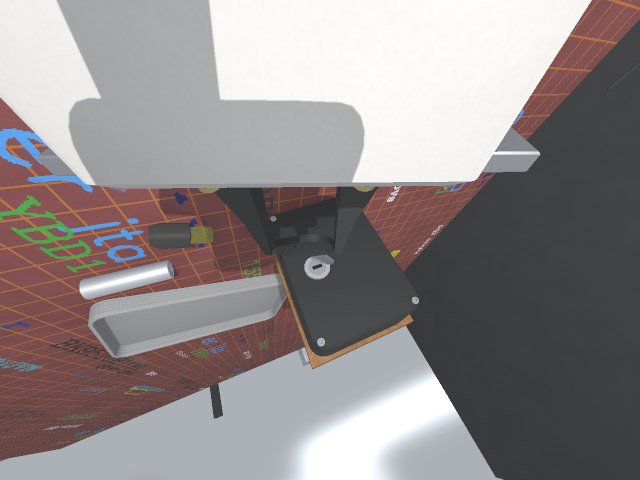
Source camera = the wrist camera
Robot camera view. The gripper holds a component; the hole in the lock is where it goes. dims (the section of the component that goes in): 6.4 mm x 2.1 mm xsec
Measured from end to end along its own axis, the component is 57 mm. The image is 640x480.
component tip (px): x=330, y=262
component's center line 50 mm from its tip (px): x=300, y=244
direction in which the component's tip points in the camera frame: [0.31, 0.26, 0.92]
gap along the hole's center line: 11 mm
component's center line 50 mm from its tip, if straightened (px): x=338, y=211
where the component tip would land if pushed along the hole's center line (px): x=329, y=270
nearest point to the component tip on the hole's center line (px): x=317, y=258
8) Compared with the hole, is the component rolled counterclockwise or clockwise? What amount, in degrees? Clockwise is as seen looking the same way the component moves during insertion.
Can't tell exactly from this view: probably between 34 degrees clockwise and 5 degrees clockwise. A closer look or another angle would help.
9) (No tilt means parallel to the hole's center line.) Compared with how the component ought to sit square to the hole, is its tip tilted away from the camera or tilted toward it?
Away from the camera
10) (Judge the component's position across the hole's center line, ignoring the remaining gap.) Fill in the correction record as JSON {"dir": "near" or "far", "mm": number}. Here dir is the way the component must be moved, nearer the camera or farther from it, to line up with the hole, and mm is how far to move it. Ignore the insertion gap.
{"dir": "far", "mm": 2}
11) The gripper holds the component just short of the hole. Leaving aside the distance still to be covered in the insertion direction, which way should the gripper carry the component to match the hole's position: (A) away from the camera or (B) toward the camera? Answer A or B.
A
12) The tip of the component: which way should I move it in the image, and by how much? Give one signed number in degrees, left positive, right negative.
18°
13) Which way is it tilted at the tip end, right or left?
right
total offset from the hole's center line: 9 mm
